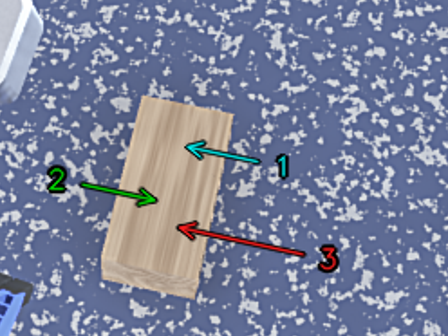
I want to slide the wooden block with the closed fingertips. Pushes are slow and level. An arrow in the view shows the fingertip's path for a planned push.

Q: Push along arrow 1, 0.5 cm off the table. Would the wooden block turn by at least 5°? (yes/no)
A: yes
